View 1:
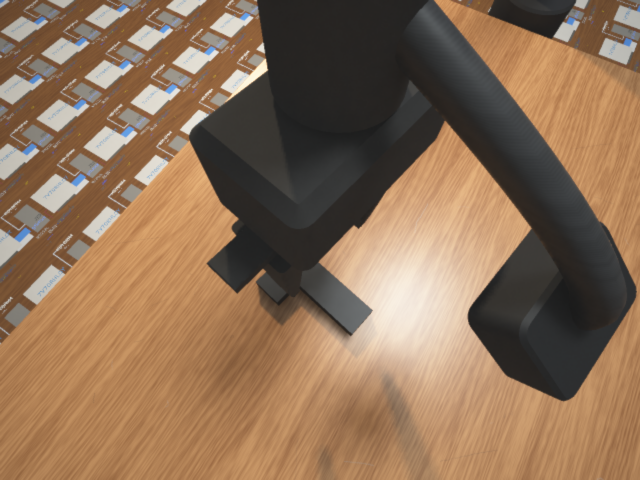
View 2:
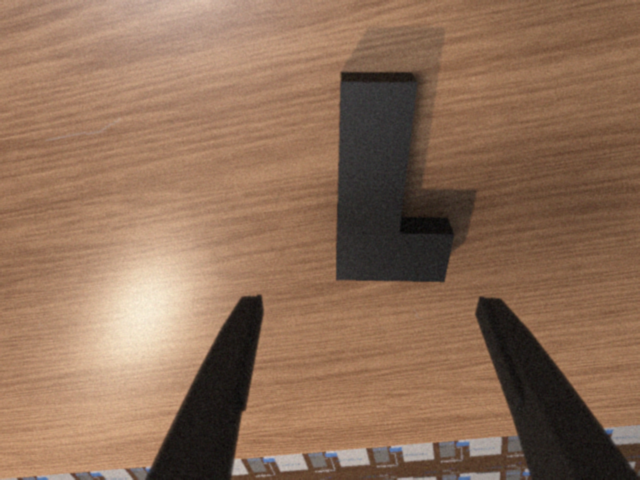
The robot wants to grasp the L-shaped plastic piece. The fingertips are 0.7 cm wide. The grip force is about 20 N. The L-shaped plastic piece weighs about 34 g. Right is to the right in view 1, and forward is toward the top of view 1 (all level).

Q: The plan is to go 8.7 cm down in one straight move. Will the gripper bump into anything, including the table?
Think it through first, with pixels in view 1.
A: Path of the gripper's tip: (326, 256) to (324, 289)
Height above the table: 7.4 cm to -1.3 cm
After 7.5 cm, a finger hits the table at (296, 309).
Answer: Yes.
